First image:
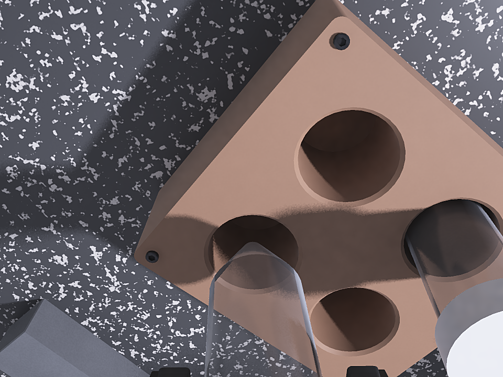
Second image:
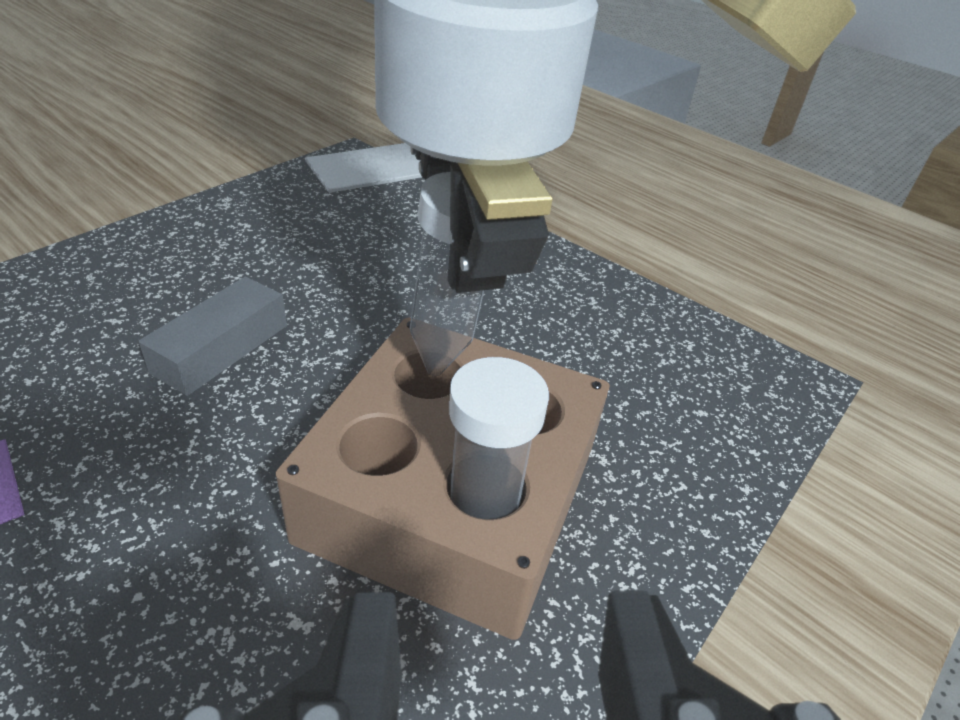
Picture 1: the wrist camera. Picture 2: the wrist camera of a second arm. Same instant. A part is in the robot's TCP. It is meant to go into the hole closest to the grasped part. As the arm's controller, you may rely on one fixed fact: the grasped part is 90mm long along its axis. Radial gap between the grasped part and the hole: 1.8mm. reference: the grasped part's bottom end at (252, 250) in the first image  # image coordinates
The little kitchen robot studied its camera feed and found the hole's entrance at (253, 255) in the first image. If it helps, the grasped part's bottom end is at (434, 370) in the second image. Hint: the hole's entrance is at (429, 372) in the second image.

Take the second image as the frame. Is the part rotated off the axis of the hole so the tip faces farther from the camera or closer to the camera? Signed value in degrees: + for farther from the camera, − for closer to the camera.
3
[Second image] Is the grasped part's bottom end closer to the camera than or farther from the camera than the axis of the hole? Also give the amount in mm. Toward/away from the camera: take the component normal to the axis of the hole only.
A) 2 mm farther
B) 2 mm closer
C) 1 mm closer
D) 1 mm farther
D
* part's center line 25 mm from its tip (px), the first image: (256, 295)
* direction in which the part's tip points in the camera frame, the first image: [-0.04, -0.41, 0.91]
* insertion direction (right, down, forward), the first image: [0.03, -0.48, 0.88]
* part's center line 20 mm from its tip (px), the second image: (440, 338)
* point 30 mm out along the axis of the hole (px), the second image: (431, 319)
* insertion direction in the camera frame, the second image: [-0.08, 0.75, 0.66]
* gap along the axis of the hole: 1 mm
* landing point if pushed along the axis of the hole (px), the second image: (434, 371)
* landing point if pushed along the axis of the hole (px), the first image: (252, 249)
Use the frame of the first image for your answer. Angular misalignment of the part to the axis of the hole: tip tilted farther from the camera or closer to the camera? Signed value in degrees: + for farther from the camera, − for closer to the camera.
5
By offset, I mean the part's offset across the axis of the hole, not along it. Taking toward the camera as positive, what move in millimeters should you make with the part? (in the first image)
-3 mm
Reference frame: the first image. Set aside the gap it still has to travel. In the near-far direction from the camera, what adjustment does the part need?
Move it farther from the camera.
